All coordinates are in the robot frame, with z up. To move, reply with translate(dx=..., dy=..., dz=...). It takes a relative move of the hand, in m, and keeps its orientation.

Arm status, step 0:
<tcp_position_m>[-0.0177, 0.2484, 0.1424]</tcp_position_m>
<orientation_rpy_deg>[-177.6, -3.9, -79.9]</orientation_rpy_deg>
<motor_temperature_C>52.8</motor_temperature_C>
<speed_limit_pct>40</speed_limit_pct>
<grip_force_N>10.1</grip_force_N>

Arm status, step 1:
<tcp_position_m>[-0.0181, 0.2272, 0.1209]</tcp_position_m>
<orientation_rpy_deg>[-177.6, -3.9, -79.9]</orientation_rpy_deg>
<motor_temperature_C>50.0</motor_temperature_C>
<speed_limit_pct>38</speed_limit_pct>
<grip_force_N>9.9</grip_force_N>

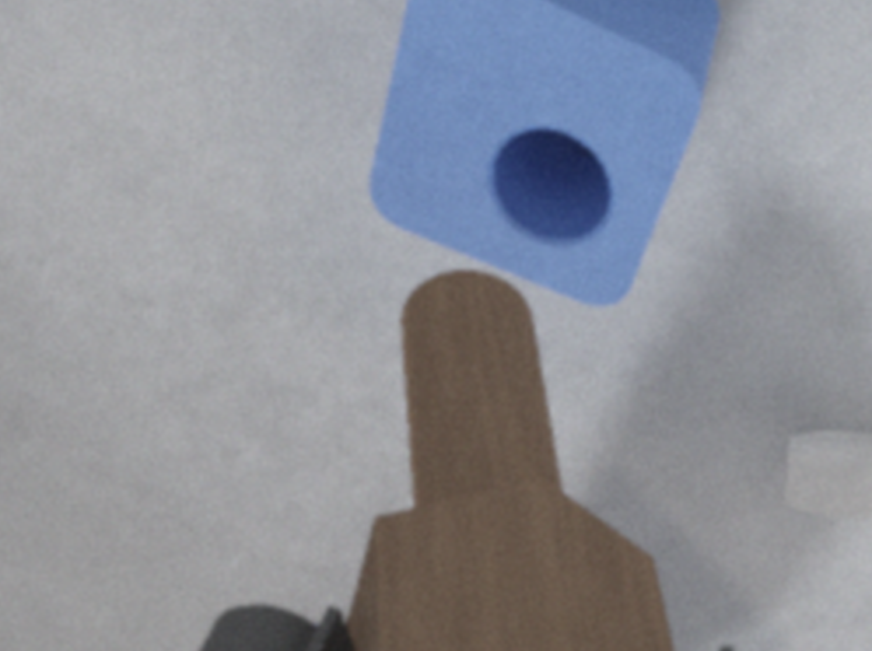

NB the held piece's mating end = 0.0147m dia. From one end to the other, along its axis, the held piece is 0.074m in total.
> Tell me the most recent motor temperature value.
50.0 C
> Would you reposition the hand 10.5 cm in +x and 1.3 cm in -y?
translate(dx=0.1050, dy=-0.0130, dz=0.0000)
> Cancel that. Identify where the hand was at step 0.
[-0.0177, 0.2484, 0.1424]
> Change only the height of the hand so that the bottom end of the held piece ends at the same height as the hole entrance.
translate(dx=0.0000, dy=0.0000, dz=-0.0418)
